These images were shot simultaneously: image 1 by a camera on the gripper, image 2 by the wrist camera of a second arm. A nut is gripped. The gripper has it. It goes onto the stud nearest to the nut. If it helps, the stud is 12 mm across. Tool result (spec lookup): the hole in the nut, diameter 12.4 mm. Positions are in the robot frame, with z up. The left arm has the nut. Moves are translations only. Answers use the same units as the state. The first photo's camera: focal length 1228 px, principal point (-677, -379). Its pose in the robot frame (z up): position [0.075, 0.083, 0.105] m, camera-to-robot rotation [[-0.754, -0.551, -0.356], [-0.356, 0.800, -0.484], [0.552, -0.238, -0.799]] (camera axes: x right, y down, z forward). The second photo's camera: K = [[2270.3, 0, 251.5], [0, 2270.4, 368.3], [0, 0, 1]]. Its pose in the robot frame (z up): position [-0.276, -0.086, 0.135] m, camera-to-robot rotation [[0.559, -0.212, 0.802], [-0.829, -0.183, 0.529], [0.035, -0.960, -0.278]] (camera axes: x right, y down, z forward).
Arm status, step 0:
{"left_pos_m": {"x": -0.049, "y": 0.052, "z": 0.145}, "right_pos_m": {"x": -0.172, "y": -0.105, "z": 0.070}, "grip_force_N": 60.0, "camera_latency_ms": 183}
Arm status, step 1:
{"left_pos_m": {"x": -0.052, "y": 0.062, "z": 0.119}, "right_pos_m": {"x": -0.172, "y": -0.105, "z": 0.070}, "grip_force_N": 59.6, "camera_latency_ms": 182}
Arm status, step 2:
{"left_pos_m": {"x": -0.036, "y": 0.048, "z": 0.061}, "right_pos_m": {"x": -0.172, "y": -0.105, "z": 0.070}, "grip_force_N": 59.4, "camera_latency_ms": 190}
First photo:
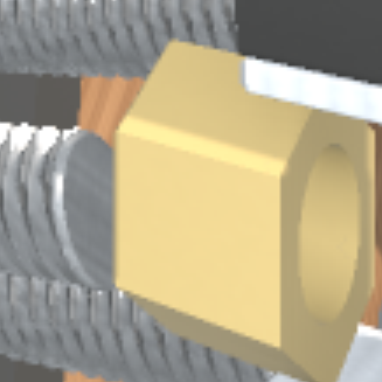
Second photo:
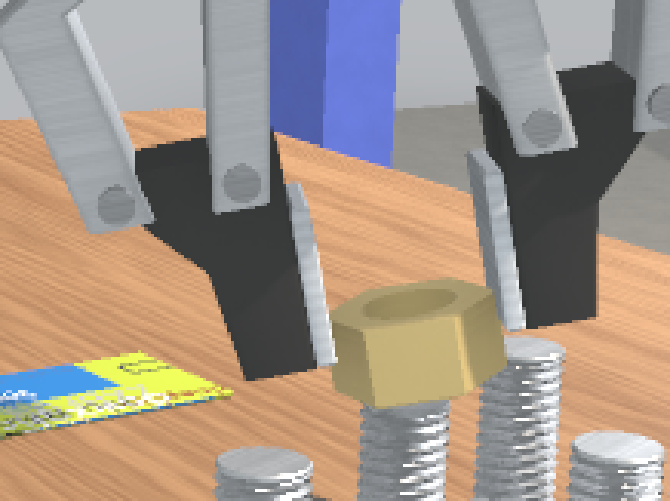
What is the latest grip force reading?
59.4 N
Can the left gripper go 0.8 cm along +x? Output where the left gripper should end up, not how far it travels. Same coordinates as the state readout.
{"x": -0.028, "y": 0.048, "z": 0.061}
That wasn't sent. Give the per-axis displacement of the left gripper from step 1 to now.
{"x": 0.016, "y": -0.014, "z": -0.058}
